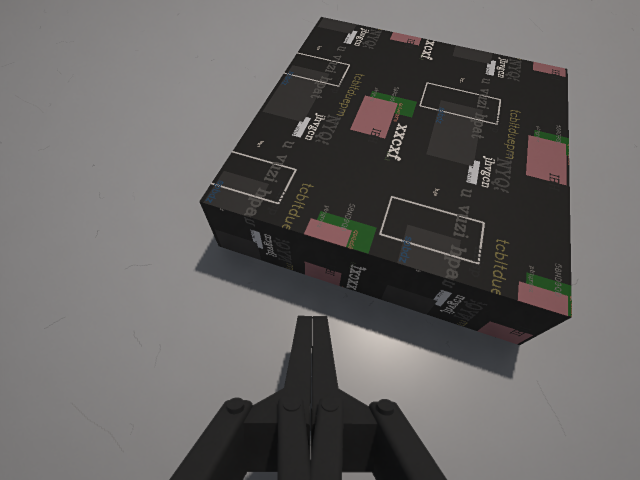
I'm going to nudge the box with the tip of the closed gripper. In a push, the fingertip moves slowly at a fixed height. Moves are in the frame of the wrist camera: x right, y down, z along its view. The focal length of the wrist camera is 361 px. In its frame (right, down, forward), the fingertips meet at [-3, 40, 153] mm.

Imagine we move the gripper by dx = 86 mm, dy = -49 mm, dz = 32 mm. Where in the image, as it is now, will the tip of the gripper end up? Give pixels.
[482, 221]

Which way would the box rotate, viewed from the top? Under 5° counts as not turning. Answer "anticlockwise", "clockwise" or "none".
anticlockwise

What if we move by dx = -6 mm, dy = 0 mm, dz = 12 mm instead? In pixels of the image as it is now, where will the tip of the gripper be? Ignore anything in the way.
[299, 326]
